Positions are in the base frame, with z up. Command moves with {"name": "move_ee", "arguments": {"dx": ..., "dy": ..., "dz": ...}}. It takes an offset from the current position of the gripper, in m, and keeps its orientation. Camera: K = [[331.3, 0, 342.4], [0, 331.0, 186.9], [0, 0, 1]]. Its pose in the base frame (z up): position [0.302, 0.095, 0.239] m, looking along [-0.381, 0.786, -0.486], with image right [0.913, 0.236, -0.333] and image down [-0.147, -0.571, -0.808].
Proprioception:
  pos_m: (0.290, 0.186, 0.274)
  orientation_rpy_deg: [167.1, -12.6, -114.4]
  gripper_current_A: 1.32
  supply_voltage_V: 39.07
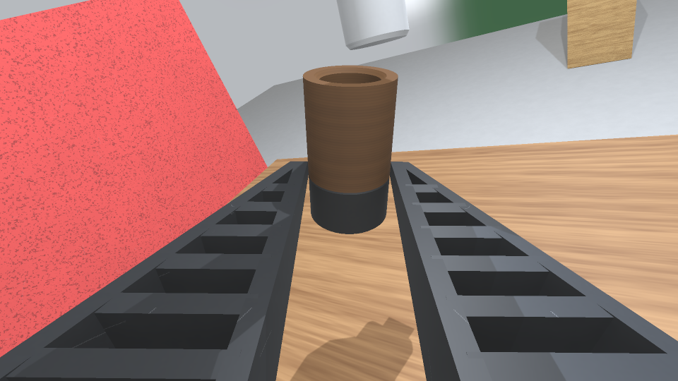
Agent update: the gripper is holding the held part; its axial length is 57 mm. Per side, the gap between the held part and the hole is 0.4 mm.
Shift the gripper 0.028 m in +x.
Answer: {"name": "move_ee", "arguments": {"dx": 0.028, "dy": 0.000, "dz": 0.000}}
